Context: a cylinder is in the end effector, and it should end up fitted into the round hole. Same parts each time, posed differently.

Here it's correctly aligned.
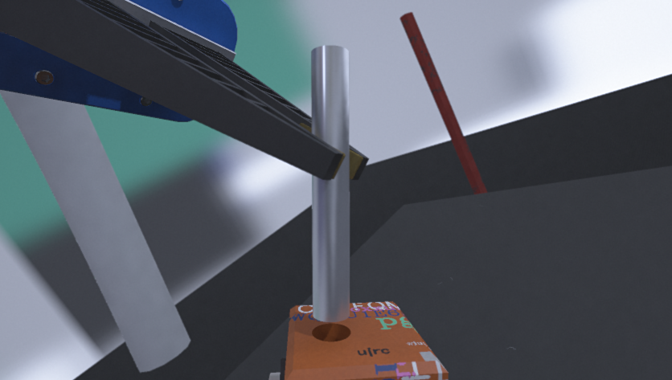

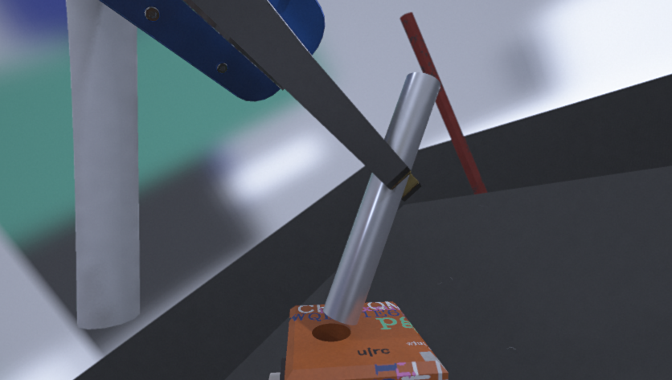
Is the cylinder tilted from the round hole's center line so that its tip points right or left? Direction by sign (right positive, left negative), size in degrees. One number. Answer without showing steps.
-20
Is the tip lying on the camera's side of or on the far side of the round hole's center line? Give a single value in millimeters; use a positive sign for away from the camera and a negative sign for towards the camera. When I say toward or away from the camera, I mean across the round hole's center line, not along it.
0
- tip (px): (340, 316)
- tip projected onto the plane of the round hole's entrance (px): (340, 331)
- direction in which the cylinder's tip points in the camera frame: [-0.34, 0.94, -0.06]
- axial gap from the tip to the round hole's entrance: 4 mm

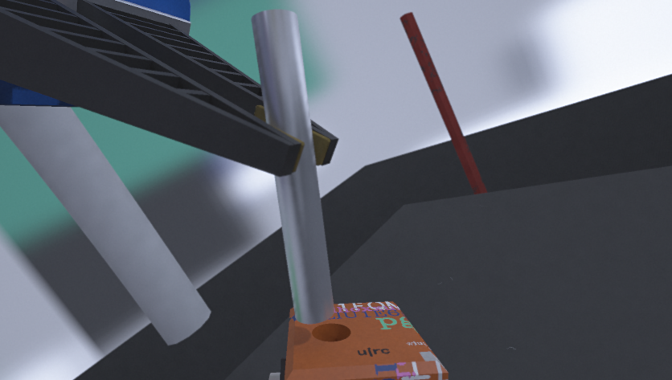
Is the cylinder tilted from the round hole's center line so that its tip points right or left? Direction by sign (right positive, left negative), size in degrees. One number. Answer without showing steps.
7
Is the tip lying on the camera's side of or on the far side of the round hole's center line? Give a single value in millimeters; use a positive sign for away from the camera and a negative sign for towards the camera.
-5
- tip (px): (314, 312)
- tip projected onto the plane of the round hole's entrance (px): (315, 342)
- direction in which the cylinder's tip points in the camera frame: [0.11, 0.98, 0.17]
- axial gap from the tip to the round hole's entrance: 7 mm

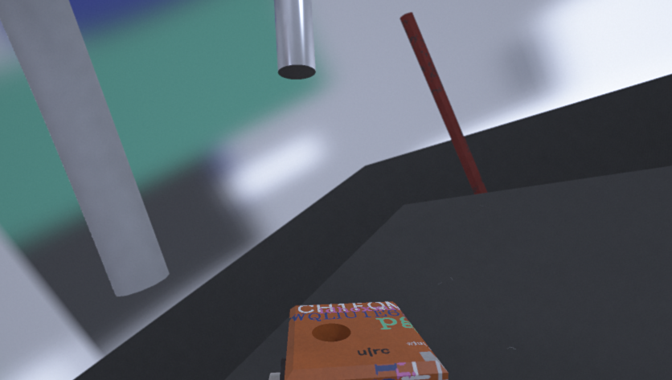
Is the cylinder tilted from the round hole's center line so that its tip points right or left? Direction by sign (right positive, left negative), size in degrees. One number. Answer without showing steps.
3
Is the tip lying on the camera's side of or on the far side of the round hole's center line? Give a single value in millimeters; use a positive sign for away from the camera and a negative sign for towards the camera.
1
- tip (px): (296, 72)
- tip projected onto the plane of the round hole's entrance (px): (299, 331)
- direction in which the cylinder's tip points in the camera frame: [0.06, 1.00, -0.03]
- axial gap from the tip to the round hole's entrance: 64 mm

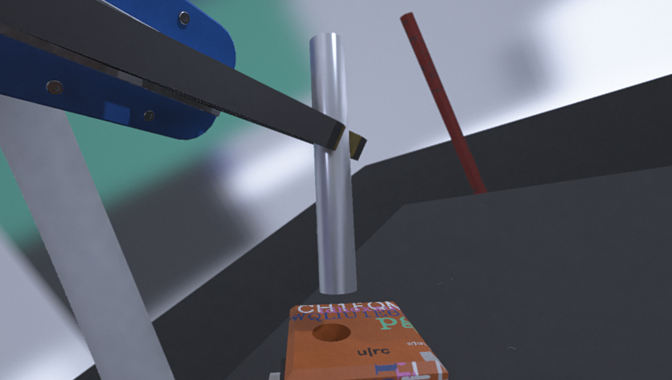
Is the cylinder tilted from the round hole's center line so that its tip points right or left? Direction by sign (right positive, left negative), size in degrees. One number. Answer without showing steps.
2
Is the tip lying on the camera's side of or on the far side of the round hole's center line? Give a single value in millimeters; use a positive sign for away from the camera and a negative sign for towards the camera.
-1
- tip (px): (338, 290)
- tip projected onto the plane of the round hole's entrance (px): (338, 333)
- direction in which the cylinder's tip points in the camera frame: [0.05, 0.99, -0.10]
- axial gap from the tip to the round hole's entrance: 11 mm

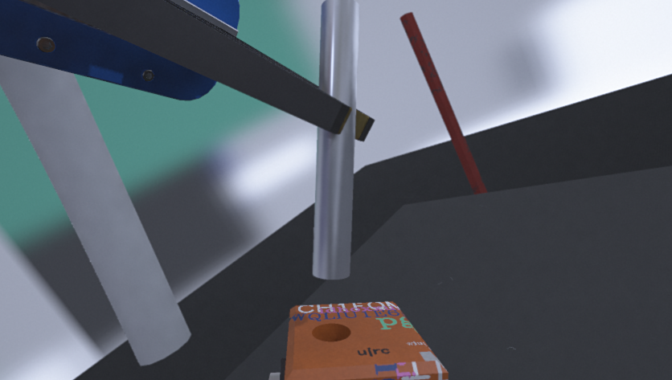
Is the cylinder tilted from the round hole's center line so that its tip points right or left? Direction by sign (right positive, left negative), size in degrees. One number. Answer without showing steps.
-2
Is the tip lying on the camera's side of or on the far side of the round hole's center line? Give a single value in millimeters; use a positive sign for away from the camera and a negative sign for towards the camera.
0
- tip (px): (331, 273)
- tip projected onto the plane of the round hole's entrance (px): (331, 332)
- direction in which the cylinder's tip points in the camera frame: [-0.04, 1.00, 0.05]
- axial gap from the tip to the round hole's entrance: 15 mm

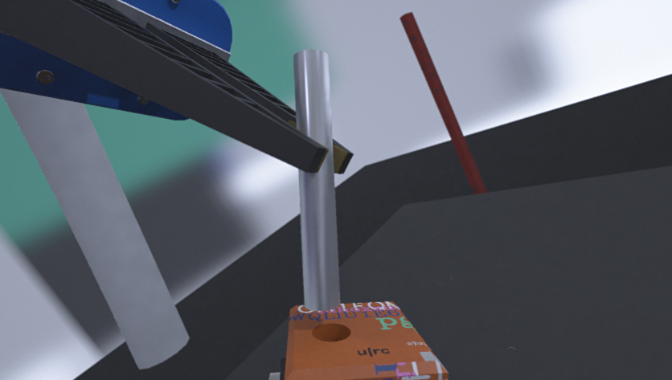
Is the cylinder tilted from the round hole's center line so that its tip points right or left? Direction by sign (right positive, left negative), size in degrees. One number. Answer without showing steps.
2
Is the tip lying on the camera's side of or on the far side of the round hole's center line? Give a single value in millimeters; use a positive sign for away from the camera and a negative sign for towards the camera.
3
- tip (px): (322, 304)
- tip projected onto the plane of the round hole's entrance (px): (322, 327)
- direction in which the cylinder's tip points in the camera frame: [0.05, 1.00, -0.02]
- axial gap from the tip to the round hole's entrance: 6 mm

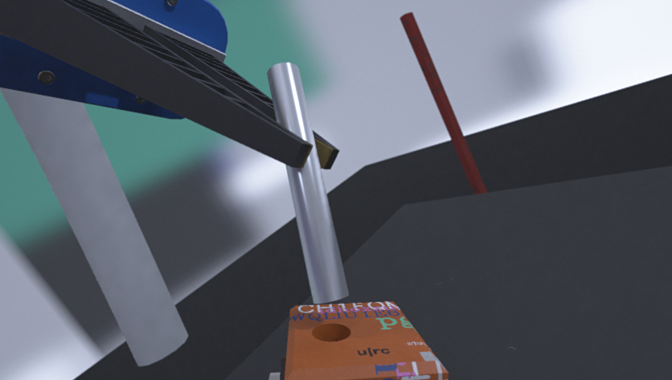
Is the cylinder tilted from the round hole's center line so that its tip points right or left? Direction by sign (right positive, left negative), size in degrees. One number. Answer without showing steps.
12
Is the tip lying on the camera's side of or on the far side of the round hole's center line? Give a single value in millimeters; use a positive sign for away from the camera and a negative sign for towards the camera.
1
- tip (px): (331, 298)
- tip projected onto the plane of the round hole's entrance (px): (331, 329)
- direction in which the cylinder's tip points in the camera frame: [0.22, 0.96, -0.17]
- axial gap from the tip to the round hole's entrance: 8 mm
